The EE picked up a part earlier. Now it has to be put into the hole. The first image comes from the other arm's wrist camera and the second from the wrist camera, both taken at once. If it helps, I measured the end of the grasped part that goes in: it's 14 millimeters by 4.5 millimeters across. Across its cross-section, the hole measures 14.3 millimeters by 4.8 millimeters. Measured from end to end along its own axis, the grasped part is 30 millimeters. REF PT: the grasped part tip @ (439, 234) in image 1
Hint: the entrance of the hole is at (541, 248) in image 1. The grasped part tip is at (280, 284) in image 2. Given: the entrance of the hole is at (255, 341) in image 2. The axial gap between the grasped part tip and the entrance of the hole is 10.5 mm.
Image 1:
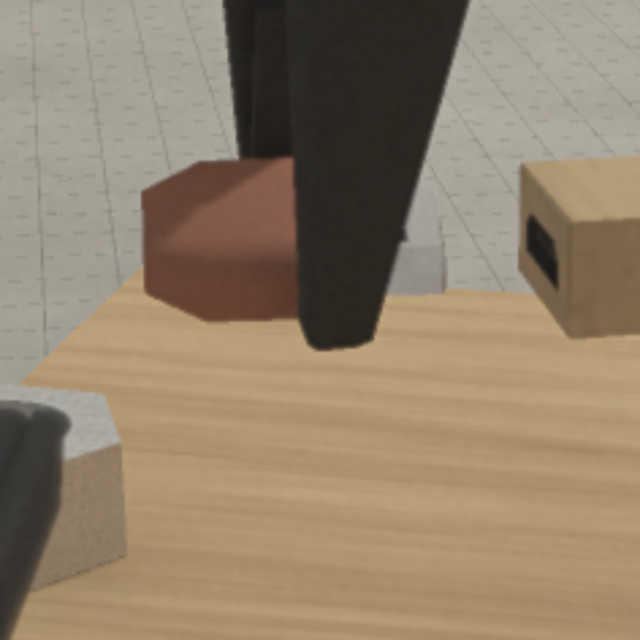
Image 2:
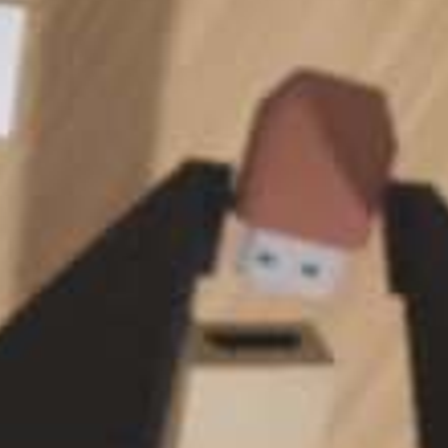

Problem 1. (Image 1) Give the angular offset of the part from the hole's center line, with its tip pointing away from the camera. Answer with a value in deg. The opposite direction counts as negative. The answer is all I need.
-5
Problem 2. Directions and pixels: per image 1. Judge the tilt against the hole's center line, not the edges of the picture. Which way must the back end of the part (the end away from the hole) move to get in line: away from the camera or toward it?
Toward it
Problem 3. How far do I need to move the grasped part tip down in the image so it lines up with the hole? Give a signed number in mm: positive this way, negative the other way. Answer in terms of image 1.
2.1
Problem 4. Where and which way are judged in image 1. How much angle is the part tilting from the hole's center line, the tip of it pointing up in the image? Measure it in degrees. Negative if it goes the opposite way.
-2
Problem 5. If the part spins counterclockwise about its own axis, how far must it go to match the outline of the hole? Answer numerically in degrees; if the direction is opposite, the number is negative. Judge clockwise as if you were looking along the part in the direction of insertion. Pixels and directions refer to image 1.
20
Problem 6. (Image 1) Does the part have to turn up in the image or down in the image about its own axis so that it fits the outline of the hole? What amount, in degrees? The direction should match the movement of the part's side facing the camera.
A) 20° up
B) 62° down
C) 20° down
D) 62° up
A
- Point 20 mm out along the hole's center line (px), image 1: (348, 260)
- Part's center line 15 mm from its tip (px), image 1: (291, 238)
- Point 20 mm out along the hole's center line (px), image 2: (279, 216)
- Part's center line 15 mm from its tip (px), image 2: (309, 186)
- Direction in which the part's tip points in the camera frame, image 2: [-0.29, 0.91, 0.31]
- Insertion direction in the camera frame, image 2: [-0.21, 0.92, 0.34]
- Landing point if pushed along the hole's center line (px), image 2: (267, 348)
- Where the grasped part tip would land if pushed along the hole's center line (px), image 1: (539, 227)
